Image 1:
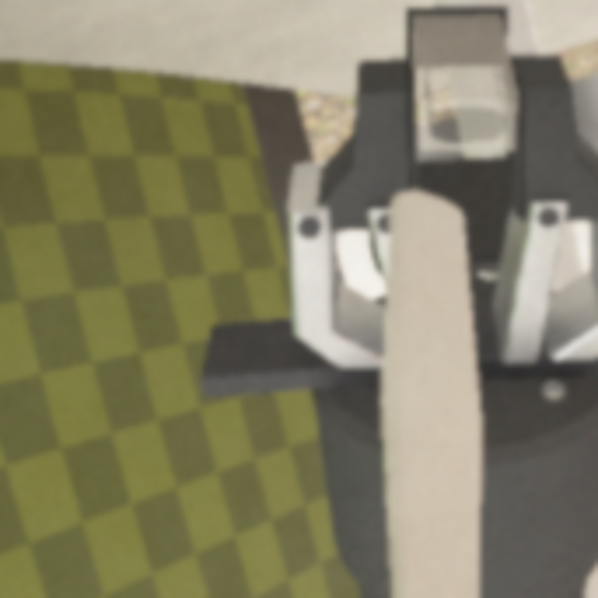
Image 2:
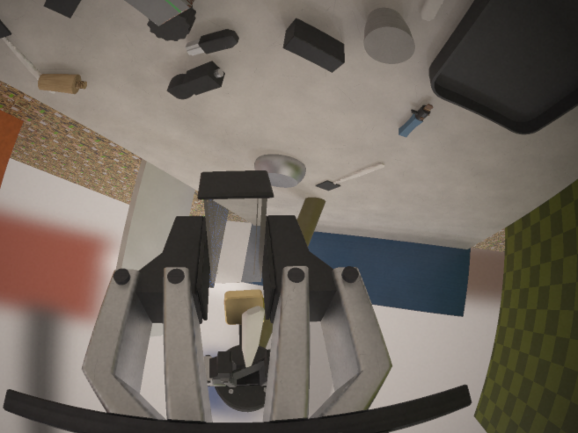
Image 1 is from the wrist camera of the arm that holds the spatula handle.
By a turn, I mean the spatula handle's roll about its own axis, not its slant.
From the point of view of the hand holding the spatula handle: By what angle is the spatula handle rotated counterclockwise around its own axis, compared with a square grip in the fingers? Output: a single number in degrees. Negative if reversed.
-22
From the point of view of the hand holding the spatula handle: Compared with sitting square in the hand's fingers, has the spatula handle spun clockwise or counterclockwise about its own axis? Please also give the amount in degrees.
clockwise, 22°
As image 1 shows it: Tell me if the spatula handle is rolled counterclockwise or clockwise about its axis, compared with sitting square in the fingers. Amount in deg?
clockwise, 22°
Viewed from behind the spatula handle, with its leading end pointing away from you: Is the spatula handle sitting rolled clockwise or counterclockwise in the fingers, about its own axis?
clockwise
